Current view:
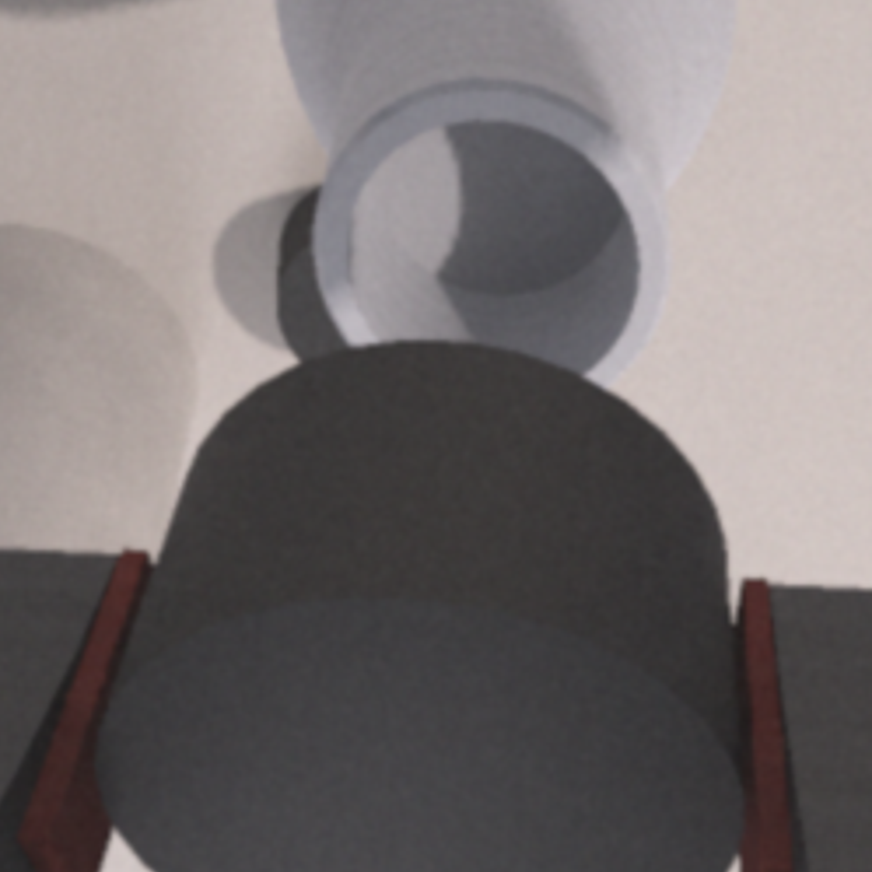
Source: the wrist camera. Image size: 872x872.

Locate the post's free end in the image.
(494, 274)
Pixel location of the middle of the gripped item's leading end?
(457, 581)
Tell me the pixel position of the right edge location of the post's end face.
(662, 293)
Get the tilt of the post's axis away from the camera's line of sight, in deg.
30
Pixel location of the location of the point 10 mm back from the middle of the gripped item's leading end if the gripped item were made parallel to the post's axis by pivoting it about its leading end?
(447, 724)
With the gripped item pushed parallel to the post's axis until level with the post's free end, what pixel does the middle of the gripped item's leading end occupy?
(478, 273)
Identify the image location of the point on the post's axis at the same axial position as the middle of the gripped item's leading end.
(477, 582)
